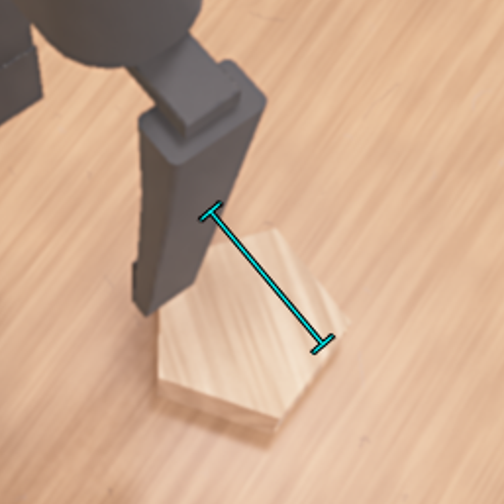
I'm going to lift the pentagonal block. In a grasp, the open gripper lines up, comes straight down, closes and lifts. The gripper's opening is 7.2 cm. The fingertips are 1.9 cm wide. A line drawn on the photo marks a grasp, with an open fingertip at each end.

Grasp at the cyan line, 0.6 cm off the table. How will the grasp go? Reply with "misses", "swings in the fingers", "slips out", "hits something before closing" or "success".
hits something before closing
